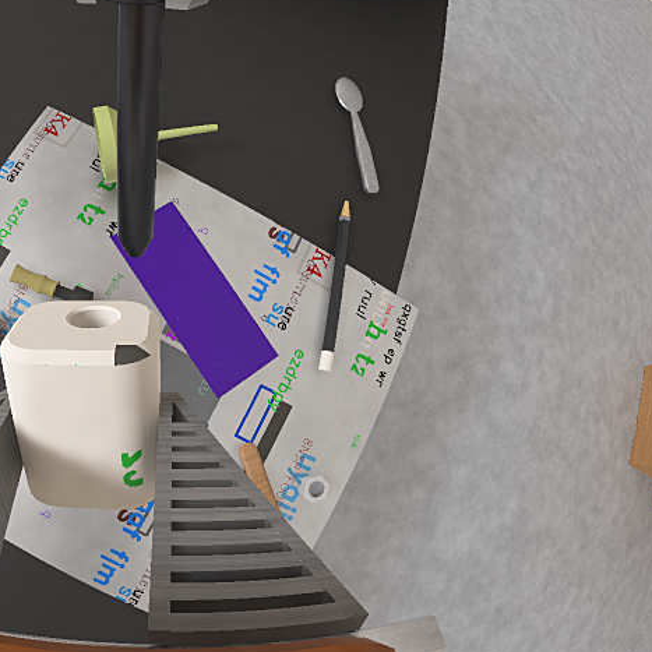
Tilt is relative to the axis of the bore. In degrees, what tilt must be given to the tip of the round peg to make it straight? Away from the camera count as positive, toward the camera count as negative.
-20°
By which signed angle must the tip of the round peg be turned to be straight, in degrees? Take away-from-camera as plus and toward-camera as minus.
-20°
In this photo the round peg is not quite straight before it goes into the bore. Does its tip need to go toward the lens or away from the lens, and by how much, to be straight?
Toward the lens, 20°
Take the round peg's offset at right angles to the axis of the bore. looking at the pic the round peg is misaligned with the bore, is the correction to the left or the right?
to the left
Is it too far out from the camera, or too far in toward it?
Too far out from the camera, 22 mm.
